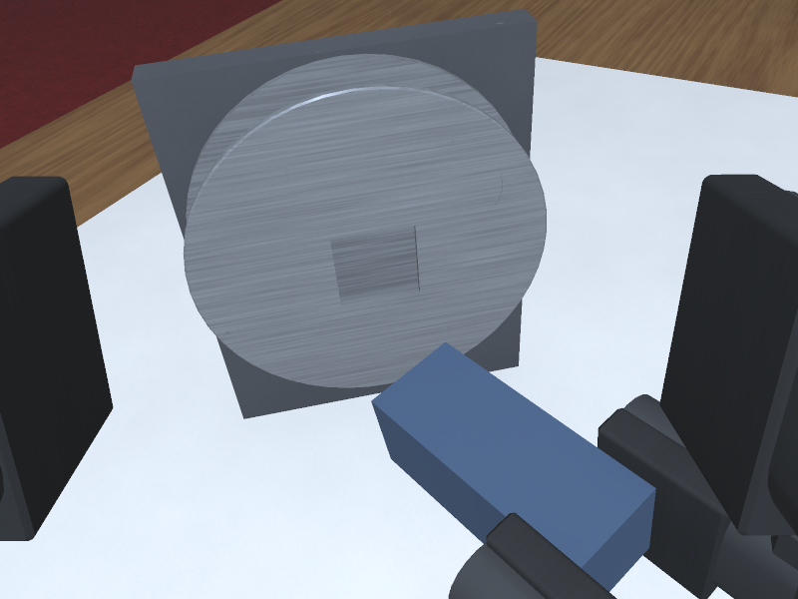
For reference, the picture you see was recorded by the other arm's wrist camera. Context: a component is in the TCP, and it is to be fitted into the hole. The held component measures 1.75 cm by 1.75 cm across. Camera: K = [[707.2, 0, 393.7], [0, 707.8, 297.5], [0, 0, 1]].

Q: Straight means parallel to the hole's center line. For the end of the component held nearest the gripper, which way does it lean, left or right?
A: right
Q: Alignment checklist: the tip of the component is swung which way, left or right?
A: left
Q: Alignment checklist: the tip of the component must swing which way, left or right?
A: right
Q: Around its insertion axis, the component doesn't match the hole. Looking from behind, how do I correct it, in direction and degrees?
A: Clockwise by 7°
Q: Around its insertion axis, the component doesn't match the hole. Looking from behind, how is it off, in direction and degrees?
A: Counter-clockwise by 7°
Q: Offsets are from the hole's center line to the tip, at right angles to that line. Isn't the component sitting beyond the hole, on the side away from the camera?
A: No
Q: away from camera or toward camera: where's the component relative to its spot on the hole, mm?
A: toward camera, 6 mm
